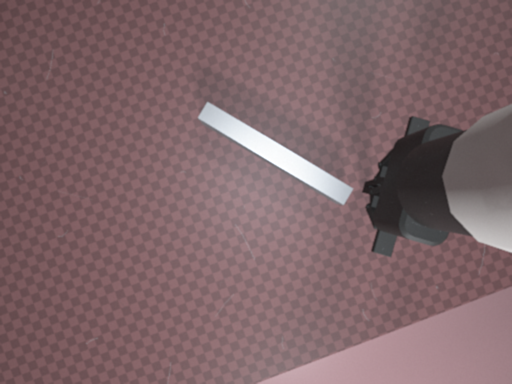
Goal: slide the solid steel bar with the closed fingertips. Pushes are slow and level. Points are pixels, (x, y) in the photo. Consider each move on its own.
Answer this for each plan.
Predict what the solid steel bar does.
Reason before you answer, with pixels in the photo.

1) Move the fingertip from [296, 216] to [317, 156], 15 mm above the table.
Center of mass: [274, 155]
Looking along the push, its line passes 43 mm right of the center of mass.
Pushing on the right turns it counterclockwise.
Answer: It slides, and turns counterclockwise by about 25° (seen from above).

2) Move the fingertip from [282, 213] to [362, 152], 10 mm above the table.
Center of mass: [274, 155]
Looking along the push, its line passes 53 mm right of the center of mass.
Pushing on the right turns it counterclockwise.
Answer: It slides, and turns counterclockwise by about 30° (seen from above).
